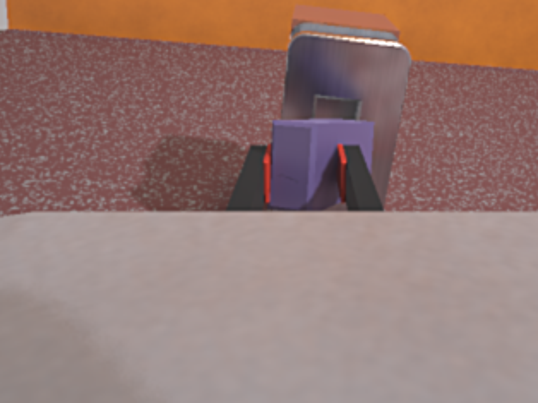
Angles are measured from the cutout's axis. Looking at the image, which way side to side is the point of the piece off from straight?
Right

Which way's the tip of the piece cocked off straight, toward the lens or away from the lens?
Away

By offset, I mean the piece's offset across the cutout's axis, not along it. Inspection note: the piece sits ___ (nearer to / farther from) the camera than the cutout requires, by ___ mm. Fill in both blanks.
Farther from, 2.7 mm

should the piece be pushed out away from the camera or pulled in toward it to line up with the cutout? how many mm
pulled in toward the camera, 2.7 mm

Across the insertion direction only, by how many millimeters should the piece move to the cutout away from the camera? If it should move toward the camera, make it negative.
-2.7 mm

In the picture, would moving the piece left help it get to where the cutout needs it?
Yes

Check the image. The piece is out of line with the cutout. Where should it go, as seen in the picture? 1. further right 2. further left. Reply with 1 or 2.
2

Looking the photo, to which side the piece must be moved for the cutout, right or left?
Left

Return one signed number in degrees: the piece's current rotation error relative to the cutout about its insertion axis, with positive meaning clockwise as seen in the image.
-6
